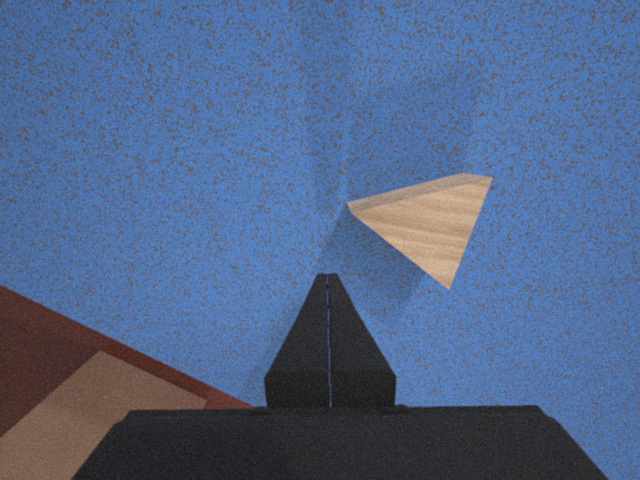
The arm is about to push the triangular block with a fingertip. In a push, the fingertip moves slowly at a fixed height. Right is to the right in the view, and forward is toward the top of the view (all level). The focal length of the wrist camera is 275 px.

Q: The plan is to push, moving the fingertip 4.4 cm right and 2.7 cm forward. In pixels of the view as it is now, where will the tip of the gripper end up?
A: (407, 234)

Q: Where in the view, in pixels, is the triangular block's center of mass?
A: (420, 222)

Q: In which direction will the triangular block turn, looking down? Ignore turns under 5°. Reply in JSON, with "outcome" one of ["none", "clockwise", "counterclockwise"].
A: {"outcome": "none"}

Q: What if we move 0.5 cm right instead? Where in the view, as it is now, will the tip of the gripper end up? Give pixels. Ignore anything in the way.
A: (335, 278)

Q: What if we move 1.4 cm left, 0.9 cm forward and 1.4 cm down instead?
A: (304, 255)

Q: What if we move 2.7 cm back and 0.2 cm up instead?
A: (326, 319)
